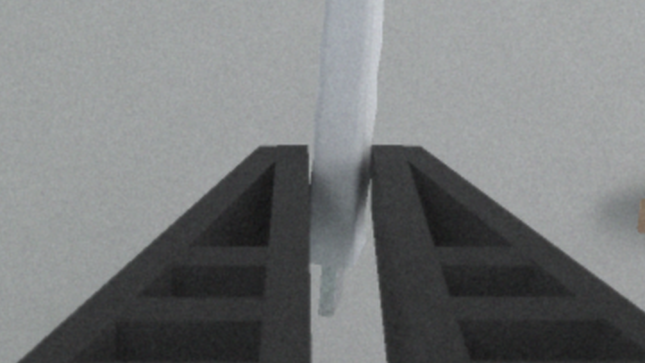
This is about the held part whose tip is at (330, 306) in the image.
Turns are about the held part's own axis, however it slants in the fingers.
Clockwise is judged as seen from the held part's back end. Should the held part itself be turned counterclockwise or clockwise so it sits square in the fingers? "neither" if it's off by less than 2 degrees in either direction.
counterclockwise
